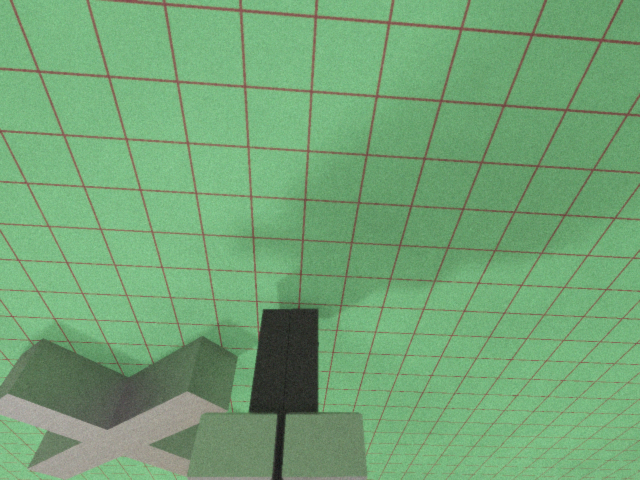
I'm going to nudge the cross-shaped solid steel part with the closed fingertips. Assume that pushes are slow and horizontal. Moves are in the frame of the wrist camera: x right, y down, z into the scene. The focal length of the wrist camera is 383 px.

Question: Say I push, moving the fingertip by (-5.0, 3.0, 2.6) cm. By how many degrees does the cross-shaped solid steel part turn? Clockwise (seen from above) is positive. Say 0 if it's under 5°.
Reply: 0

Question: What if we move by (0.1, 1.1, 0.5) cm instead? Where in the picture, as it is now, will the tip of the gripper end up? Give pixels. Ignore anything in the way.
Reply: (297, 352)

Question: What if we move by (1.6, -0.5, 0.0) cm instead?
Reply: (338, 311)

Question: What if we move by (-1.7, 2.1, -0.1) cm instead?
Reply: (241, 388)

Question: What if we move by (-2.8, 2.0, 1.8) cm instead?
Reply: (224, 365)
